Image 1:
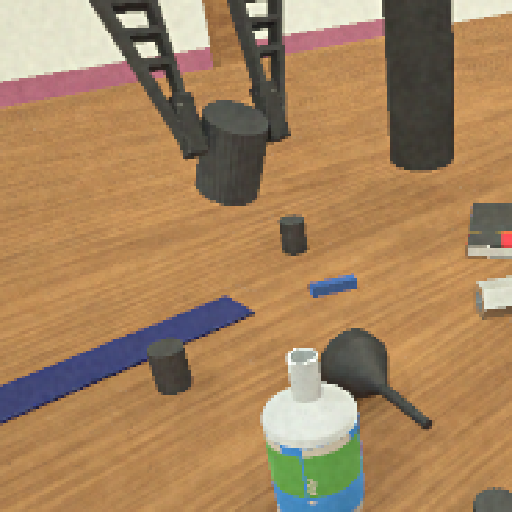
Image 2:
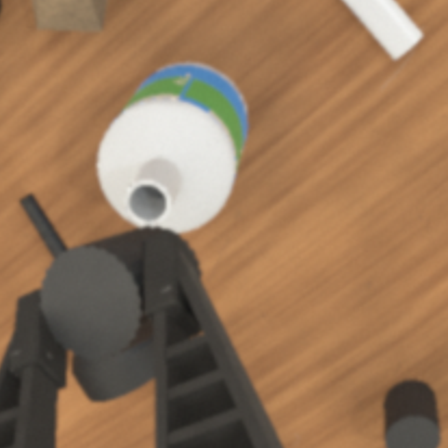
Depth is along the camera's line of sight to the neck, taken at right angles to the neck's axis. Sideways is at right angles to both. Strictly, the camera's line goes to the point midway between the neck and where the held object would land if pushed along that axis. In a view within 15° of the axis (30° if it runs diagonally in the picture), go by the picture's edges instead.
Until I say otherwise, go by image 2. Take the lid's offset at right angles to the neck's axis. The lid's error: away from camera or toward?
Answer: Toward the camera.

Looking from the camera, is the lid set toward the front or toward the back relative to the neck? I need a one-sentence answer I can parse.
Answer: It is set toward the front.

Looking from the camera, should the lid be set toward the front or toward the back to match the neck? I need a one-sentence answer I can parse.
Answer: It should be set toward the back.

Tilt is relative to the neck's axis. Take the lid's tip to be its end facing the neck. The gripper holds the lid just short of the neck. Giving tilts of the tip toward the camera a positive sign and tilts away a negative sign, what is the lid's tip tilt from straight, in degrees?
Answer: -5°

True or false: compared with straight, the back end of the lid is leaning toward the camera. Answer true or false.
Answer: true

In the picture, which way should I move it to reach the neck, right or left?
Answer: left

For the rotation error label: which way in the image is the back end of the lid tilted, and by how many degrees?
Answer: Left, 20°

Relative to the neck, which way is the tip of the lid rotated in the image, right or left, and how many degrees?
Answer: Right, 20 degrees
